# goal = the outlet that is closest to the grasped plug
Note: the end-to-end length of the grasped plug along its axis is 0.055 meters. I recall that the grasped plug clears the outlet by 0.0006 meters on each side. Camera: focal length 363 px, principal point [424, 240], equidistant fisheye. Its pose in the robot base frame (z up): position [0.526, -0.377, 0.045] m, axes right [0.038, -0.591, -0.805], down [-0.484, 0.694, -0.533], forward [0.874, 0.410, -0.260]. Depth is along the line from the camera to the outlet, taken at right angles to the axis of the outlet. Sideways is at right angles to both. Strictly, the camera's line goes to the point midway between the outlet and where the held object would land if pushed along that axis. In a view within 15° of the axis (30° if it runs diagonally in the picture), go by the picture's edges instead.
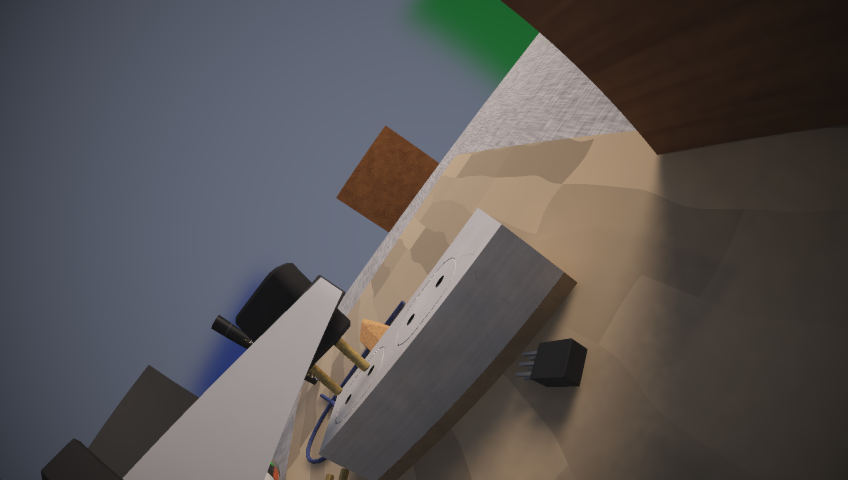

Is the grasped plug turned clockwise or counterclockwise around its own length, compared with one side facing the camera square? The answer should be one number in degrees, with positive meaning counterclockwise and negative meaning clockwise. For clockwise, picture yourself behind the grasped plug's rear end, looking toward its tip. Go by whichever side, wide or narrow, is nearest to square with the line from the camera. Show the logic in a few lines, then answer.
Across its tip, its midline runs from [337, 395] to [370, 365]
Square to the camera, that would run from [335, 400] to [370, 361]
So it's rolled about 34° clockwise
Answer: -34
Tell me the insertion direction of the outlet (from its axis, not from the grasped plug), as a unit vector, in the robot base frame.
[-0.13, -0.04, -0.99]
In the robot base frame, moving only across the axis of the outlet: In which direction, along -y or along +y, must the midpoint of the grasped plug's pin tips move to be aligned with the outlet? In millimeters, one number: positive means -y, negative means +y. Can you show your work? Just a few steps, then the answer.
Move toward the bottom of the picture ≈ 0.2 mm, along [-0.76, 0.64, 0.08]
Move to the far side ≈ 0.0 mm, along [0.64, 0.76, -0.11]
y: 0.2 × 0.64 + 0.0 × 0.76 = 0.1 mm
Answer: -0.1
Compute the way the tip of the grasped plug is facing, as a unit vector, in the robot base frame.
[-0.29, 0.07, -0.95]
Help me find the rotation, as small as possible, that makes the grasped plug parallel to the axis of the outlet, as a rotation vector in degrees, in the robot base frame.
[-6, -9, 1]
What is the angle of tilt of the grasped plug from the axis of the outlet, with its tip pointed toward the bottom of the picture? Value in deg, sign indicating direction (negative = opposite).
11
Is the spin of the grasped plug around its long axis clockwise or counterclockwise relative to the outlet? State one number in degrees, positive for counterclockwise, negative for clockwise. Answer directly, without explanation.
-2
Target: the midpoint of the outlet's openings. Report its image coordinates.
[359, 385]
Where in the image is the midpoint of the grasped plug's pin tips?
[353, 381]
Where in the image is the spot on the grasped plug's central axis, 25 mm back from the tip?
[309, 341]
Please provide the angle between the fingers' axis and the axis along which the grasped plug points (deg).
98
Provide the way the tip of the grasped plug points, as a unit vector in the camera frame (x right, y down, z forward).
[0.72, 0.70, 0.02]
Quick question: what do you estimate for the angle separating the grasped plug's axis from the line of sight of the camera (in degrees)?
82
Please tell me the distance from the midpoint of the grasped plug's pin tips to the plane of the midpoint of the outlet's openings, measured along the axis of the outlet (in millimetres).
3.2
